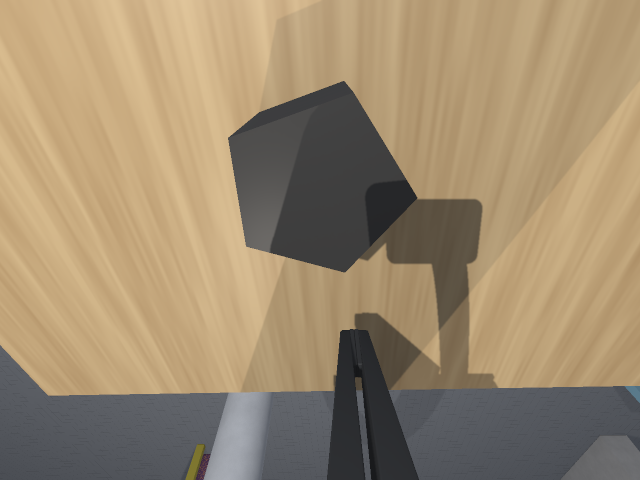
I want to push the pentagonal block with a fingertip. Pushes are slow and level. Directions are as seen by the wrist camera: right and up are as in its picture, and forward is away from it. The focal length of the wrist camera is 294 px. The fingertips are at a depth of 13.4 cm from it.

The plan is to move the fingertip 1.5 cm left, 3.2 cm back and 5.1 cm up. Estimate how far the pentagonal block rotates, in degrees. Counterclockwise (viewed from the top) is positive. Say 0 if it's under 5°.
0
